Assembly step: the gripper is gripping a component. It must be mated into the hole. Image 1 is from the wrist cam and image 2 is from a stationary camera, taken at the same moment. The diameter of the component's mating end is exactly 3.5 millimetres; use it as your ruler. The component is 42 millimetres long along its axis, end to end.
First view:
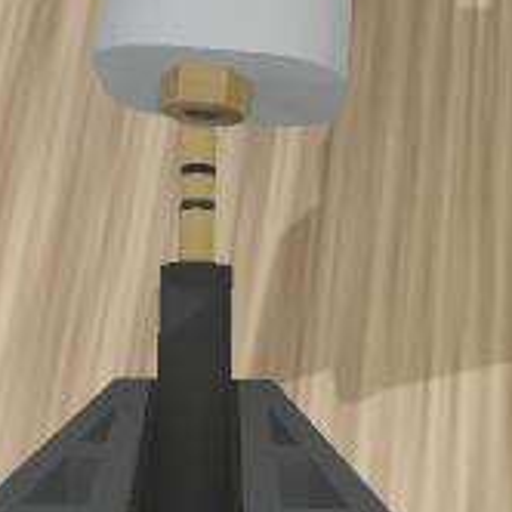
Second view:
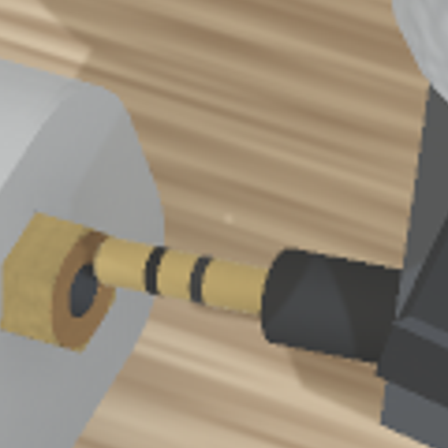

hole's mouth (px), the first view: (203, 114)
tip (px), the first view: (198, 127)
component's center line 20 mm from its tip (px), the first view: (194, 331)
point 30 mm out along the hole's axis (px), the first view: (169, 413)
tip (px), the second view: (101, 259)
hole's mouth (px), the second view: (83, 290)
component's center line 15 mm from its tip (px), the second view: (294, 298)
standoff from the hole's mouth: 0.27 cm
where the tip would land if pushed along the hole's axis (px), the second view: (68, 249)
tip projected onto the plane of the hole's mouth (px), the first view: (201, 101)
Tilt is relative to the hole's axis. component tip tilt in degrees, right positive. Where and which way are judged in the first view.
-5
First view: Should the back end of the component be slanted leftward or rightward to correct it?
It should be slanted leftward.
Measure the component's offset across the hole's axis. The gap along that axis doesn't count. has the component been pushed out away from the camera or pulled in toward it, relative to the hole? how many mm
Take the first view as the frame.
pulled in toward the camera, 4.6 mm
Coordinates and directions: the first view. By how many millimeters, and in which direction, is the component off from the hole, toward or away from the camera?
4.6 mm toward the camera
